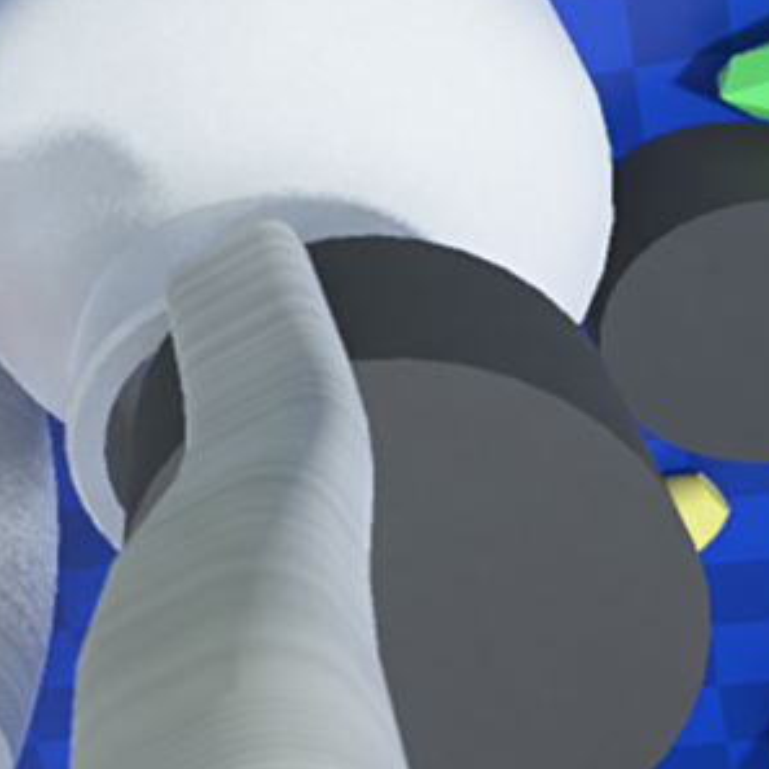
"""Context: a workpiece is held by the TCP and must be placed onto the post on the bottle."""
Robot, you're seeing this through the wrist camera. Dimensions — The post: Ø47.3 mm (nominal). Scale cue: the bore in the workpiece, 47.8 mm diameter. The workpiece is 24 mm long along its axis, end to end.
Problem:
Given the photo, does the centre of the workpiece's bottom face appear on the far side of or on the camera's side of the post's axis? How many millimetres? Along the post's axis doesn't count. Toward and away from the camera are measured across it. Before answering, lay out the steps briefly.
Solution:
Leading end at [375, 458], post at [283, 458]
Gap along the axis ≈ 3.9 mm
Pushed straight on, it lands at [370, 431]
Its miss has a component of 22.8 px towards the camera
Scale that way ≈ 7.47 px/mm
Offset = 22.8 / 7.47 = 3.1 mm
=> 3.1 mm to the camera's side

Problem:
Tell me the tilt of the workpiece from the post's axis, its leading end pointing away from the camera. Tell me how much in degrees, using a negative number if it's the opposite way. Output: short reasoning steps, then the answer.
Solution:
If it were straight, the workpiece would be seen about 43° from end-on
It's seen about 34° from end-on
Its tail end leans 43 - 34 = 9° towards the camera, so its leading end points away from the camera
=> +9
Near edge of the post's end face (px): [258, 284]
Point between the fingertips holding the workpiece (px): [382, 486]
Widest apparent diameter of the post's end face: 426 px
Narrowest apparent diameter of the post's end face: 331 px
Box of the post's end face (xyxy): [74, 285, 499, 616]
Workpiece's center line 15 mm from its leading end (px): [393, 554]
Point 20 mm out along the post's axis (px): [296, 612]
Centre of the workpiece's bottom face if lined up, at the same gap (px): [285, 486]
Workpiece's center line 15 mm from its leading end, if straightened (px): [395, 574]
